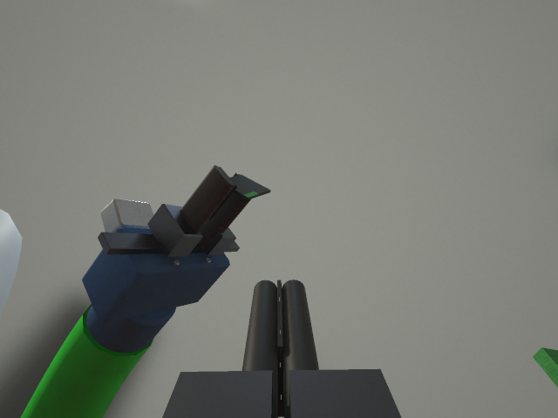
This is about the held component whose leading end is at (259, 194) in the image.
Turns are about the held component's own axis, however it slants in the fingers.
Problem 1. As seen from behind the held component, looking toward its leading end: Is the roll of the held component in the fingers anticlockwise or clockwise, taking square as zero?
Clockwise

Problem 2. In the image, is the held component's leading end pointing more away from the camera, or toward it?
Toward
